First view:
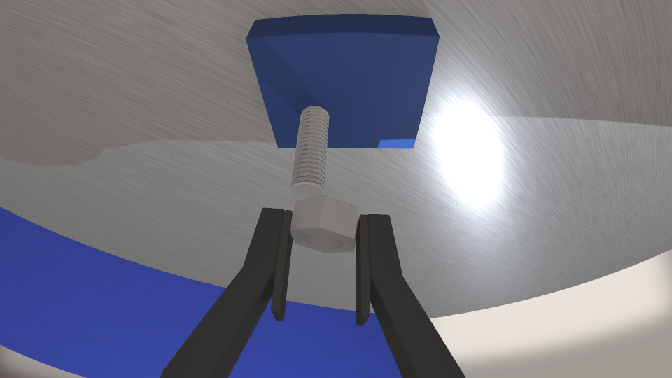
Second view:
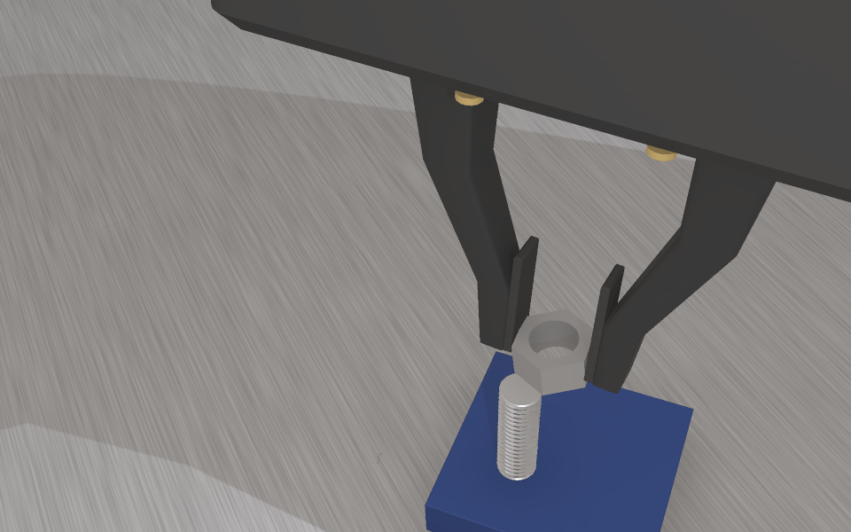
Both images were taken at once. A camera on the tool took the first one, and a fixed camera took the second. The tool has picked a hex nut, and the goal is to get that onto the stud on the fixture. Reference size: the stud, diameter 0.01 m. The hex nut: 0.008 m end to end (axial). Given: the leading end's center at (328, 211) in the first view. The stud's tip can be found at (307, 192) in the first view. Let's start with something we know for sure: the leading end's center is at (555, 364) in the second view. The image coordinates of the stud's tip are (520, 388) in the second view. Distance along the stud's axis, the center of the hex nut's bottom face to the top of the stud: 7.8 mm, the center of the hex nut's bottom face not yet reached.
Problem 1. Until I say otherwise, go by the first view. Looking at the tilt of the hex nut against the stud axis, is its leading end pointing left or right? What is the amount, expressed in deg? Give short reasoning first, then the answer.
Leading end at (328, 211)
10 mm back along its center line: (321, 247)
If it were straight, that would be at (326, 247)
The difference has a component of 4.6 px left
At about 4.0 px/mm, that's 4.6 / 4.0 = 1.2 mm
Its back end leans asin(1.2 / 10) = 7° that way, so its leading end points right
So: Right, 7 deg
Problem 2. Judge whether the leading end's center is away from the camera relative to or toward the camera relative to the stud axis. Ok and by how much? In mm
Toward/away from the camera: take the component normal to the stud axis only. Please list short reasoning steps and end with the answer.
The first view: leading end at (328, 211), stud at (307, 192)
The second view: leading end at (555, 364), stud at (520, 388)
Let g be the gap along the axis, d the offset away from the first view's camera, and s the offset to the right in the first view
s ≈ 6.2 mm
In the first view it looks 4.6 mm out along the axis: 0.87 g + 0.49 d - 0.02 s = 4.6
In the second view it looks 5.8 mm out along the axis: 0.61 g - 0.73 d - 0.32 s = 5.8
Solving: g = 7.8 mm, d = -4.2 mm
So: Toward, 4.2 mm
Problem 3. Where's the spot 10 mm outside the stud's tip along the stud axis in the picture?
(304, 224)
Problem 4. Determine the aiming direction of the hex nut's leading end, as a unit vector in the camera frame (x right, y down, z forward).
[0.15, -0.85, 0.50]
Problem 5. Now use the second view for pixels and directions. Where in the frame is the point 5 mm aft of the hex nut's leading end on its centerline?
(554, 349)
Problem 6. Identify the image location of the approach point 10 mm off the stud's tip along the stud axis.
(522, 361)
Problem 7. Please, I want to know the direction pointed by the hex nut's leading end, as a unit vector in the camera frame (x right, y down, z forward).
[0.14, 0.73, 0.67]
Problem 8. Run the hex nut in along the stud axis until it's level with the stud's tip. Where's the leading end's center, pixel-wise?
(553, 386)
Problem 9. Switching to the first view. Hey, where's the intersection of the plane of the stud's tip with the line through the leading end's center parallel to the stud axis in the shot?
(329, 186)
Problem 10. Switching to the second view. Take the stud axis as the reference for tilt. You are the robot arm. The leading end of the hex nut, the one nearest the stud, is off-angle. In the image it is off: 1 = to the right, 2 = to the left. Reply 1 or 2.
1
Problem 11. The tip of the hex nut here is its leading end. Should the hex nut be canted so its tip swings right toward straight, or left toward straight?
Left
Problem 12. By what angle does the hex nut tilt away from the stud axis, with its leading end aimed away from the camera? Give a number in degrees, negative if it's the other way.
-2
